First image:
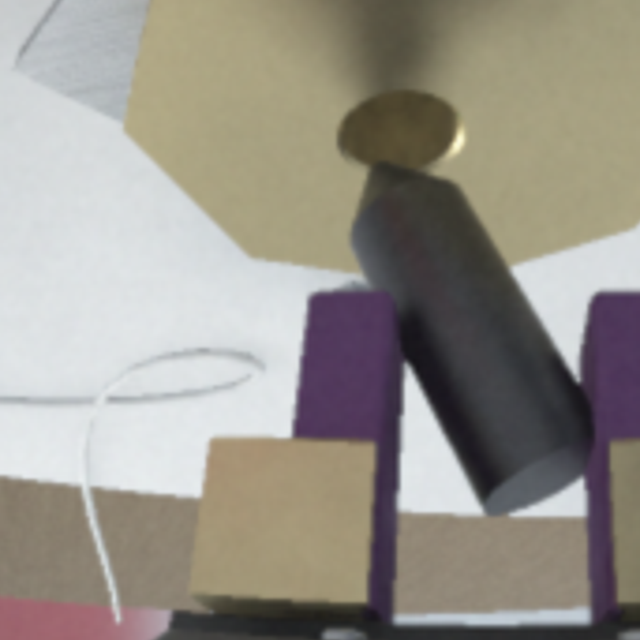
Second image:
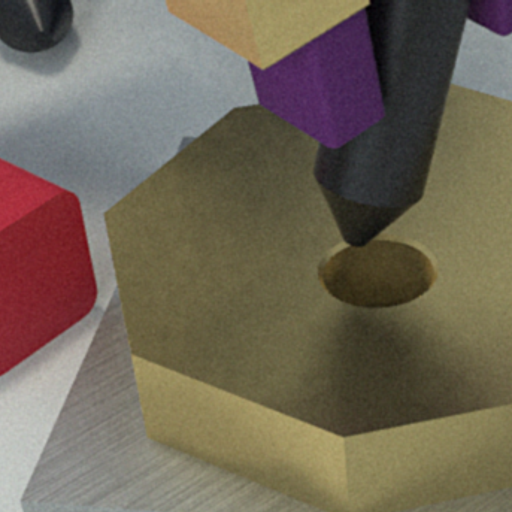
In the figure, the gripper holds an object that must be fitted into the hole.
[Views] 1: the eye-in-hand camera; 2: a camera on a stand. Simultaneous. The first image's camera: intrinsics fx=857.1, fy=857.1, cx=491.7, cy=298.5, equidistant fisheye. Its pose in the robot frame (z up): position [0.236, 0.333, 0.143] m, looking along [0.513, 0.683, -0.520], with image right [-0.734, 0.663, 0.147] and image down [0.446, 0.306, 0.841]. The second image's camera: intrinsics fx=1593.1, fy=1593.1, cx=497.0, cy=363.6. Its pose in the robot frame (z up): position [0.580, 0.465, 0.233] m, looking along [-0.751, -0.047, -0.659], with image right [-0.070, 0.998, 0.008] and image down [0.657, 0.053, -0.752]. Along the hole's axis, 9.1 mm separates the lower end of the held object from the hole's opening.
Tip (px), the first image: [379, 170]
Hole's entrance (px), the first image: [400, 136]
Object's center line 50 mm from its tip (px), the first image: [500, 389]
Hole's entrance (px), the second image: [378, 269]
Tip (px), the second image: [355, 241]
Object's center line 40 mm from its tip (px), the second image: [396, 56]
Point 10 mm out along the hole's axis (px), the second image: [376, 231]
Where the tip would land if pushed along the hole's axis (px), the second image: [357, 276]
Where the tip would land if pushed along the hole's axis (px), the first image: [376, 134]
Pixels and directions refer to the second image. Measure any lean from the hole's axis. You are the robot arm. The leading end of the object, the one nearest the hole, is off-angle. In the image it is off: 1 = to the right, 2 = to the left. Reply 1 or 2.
2
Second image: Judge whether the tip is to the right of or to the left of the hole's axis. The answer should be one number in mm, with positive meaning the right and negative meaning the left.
-4.4
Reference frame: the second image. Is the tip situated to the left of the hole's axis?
Yes
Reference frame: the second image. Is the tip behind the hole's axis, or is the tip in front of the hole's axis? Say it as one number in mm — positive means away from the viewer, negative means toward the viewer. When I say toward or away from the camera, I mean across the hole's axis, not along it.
-1.9
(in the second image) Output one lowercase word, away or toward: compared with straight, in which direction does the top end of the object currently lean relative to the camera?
away
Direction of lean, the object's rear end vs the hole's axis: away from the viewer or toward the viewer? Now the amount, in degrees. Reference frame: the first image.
0°
